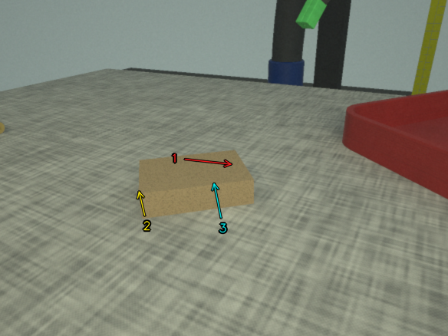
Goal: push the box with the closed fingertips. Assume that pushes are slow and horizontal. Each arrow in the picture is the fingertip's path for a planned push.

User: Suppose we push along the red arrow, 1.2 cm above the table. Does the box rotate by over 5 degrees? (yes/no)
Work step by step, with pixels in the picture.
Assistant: The push goes from [184, 159] to [230, 164].
In the picture, it goes mostly right.
The center of mass is at [193, 180].
The push's line passes above the center of mass.
Pushing right, above the center of mass, turns it clockwise.
Answer: yes
